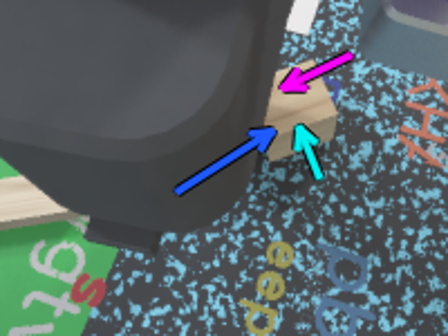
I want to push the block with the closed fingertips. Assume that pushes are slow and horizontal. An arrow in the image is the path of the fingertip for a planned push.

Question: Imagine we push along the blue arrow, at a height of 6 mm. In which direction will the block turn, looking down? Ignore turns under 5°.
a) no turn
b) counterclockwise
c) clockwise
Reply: a
